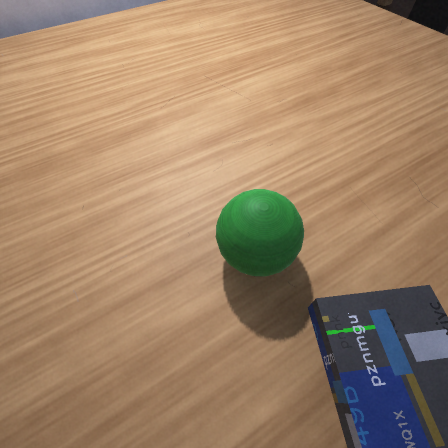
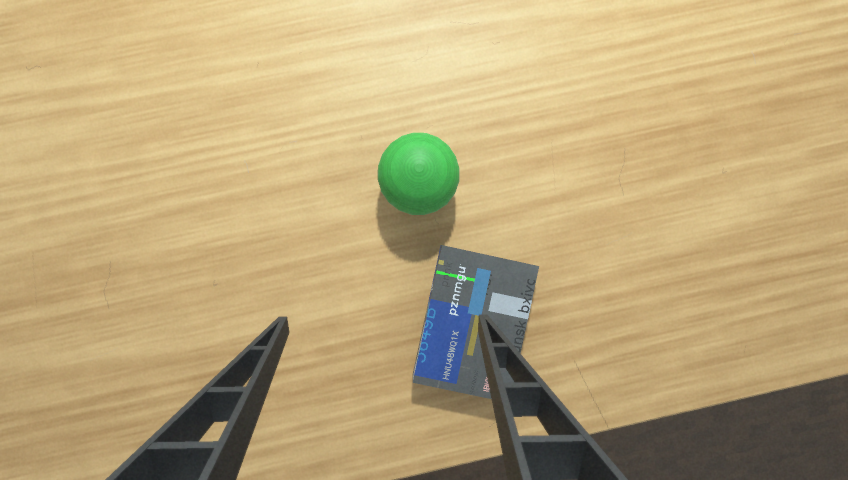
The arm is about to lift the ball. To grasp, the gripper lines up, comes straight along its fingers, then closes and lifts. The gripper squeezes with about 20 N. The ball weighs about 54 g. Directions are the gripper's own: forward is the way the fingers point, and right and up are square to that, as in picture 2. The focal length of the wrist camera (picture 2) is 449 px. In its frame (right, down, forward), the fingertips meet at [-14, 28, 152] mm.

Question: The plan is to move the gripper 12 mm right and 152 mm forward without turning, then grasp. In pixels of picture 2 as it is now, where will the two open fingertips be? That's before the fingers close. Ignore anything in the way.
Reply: [366, 184] and [465, 184]

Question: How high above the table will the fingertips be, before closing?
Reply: 45 mm

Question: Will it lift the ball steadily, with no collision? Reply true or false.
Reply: false

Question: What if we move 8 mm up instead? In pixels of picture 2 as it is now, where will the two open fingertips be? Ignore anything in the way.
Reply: [285, 305] and [479, 303]

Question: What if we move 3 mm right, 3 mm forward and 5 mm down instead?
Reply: [300, 330] and [483, 328]

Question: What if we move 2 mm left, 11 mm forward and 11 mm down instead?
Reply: [294, 332] and [468, 330]

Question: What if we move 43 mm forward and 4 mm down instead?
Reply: [314, 273] and [464, 272]

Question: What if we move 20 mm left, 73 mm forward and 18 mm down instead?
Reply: [288, 267] and [416, 266]

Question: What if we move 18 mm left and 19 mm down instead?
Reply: [244, 369] and [425, 367]

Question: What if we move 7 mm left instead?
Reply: [268, 324] and [458, 322]

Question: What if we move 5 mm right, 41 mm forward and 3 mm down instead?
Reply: [324, 273] and [475, 271]
